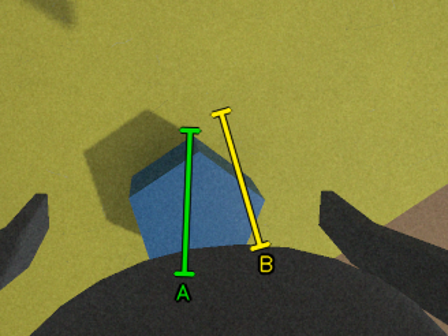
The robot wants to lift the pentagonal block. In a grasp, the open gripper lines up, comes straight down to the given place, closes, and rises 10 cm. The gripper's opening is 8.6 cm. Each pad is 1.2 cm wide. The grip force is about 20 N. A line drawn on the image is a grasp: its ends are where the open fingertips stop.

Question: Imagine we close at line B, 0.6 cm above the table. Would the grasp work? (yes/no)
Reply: no
